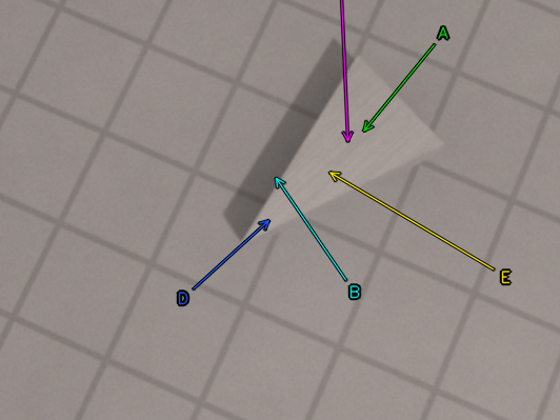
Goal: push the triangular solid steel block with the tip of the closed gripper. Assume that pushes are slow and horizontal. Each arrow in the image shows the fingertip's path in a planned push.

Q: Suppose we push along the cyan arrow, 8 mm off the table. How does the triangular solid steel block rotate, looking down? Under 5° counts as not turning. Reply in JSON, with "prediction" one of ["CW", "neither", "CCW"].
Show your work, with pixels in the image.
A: The push goes from (345, 280) to (276, 178).
In the image, it goes mostly up.
The center of mass is at (347, 152).
The push's line passes left of the center of mass.
Pushing up, left of the center of mass, turns it clockwise.
Answer: {"prediction": "CW"}
